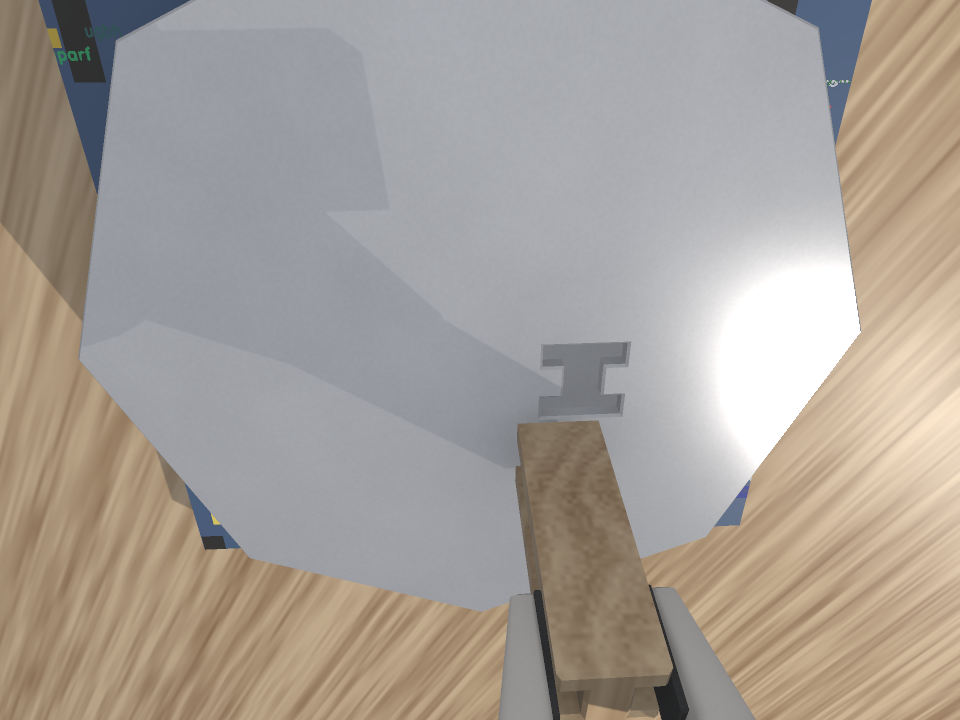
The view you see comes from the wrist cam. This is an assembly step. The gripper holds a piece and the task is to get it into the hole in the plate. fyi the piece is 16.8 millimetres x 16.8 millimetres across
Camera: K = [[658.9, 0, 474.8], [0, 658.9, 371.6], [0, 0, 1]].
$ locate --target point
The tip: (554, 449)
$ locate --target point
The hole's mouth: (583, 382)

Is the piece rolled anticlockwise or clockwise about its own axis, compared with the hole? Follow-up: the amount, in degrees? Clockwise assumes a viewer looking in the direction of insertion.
0°
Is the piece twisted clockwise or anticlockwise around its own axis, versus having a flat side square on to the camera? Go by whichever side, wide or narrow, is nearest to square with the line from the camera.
clockwise
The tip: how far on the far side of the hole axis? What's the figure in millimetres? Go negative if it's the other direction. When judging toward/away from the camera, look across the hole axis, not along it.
12.7
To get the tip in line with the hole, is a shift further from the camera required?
no
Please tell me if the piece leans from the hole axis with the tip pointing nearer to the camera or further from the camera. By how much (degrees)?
nearer, 7°
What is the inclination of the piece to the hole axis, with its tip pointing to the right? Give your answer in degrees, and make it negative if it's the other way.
2
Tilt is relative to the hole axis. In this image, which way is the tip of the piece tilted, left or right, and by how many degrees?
Right, 2 degrees
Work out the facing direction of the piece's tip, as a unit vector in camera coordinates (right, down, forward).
[-0.05, -0.60, 0.80]
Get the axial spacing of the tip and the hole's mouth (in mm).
2.7 mm
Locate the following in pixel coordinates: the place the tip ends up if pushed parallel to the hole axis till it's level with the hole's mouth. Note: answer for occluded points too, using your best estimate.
(553, 441)
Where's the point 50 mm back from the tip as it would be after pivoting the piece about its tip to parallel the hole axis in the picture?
(606, 650)
